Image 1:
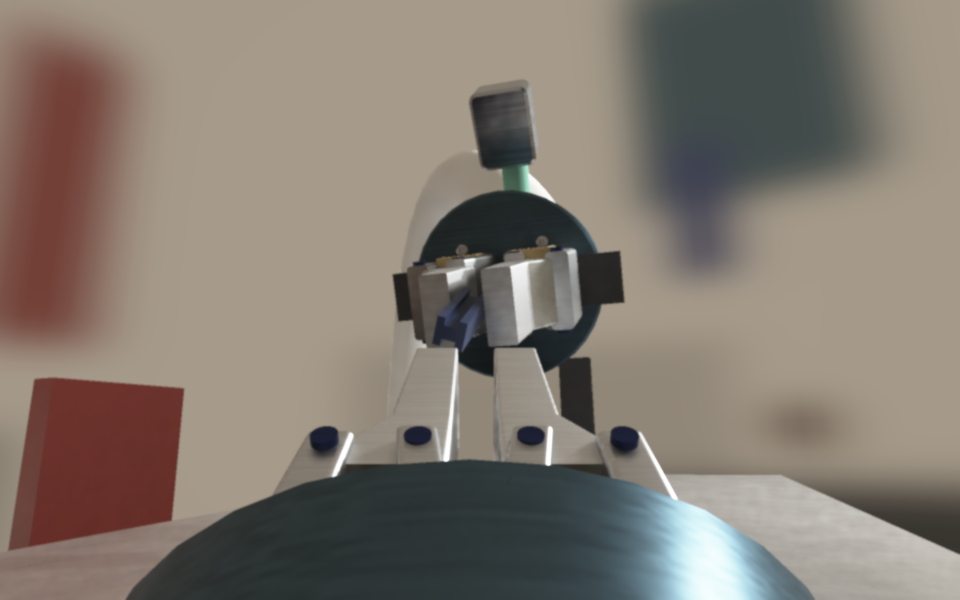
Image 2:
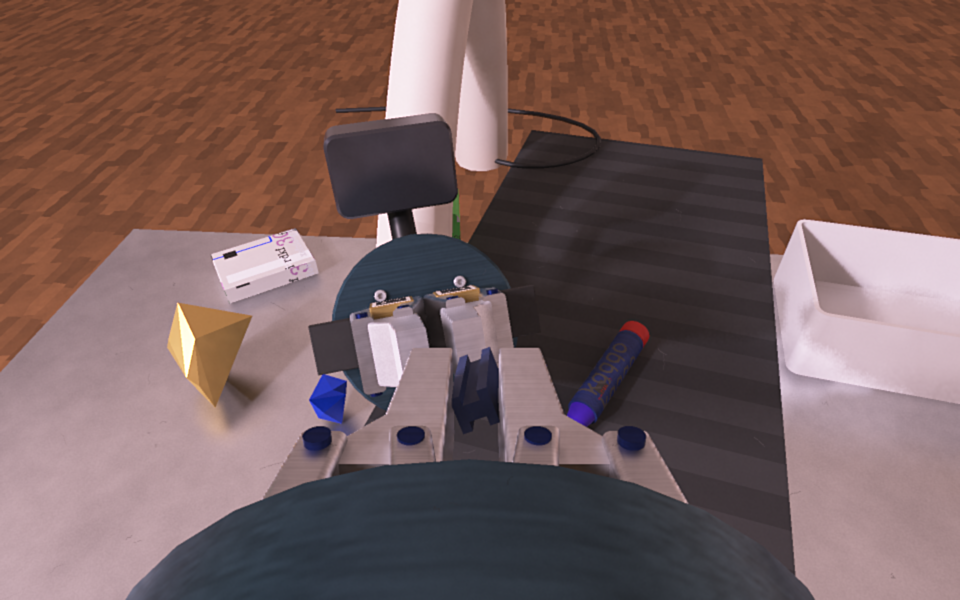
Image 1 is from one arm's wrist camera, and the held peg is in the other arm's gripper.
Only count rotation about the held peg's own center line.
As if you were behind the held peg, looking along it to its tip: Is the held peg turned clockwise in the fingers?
No
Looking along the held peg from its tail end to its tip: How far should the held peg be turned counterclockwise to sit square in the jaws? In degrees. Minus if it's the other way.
-21
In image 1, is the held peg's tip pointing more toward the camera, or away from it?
Toward
